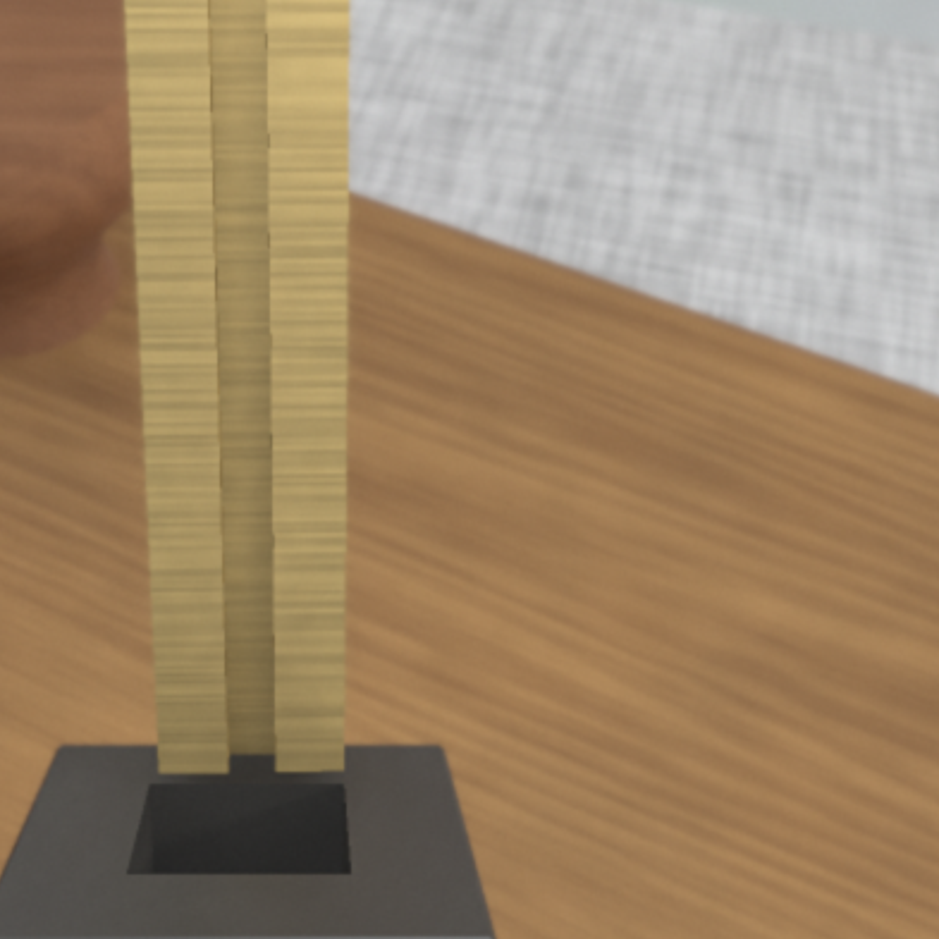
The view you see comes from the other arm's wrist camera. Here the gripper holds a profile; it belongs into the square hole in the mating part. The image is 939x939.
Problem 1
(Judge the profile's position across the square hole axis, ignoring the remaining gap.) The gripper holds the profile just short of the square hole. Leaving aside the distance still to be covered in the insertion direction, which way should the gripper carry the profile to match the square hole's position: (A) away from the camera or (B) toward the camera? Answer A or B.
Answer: B
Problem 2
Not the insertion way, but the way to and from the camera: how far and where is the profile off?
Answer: 9 mm too far from the camera
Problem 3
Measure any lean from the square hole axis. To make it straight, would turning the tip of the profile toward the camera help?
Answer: No
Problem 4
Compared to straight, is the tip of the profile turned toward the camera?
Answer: Yes
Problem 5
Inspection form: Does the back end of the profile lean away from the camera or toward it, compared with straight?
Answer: The back end leans 2° away from the camera.
